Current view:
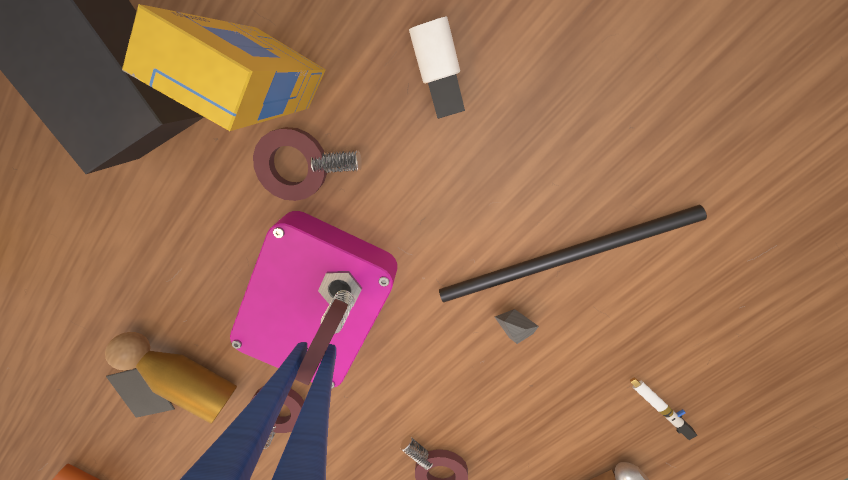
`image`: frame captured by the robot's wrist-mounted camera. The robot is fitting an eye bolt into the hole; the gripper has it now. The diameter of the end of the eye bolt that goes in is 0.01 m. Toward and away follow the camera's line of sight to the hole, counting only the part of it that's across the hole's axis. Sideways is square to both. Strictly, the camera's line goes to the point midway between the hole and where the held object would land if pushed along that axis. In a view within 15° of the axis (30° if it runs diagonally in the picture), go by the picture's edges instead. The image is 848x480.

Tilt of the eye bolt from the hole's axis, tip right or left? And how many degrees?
Right, 2°
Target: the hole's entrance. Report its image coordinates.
(339, 290)
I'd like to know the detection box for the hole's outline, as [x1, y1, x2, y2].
[328, 280, 350, 299]
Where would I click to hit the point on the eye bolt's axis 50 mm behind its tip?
(308, 367)
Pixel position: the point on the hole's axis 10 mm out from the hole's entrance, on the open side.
(334, 300)
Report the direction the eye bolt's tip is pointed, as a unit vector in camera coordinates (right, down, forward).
[0.10, -0.37, 0.92]
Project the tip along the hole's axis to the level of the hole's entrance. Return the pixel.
(348, 291)
